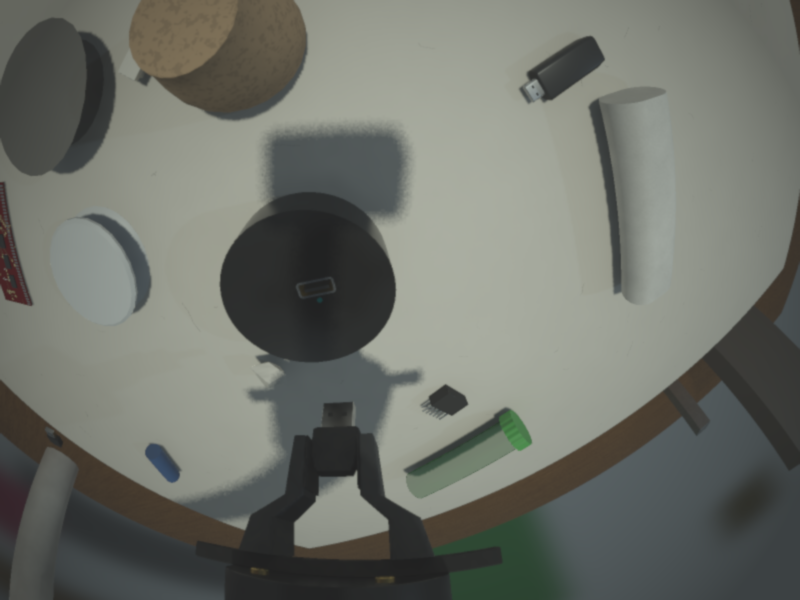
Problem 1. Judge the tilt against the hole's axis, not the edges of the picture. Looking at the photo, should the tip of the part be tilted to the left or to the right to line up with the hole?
To the left.
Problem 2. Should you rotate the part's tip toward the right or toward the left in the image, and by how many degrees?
Toward the left, 6°
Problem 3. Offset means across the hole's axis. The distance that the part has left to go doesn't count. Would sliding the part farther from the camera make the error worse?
Yes
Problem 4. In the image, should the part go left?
Yes
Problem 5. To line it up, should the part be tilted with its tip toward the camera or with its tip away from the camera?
Tilt it 4° with its tip away from the camera.
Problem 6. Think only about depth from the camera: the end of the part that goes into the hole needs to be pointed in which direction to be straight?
Away from the camera
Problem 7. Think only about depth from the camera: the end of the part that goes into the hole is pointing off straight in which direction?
Toward the camera
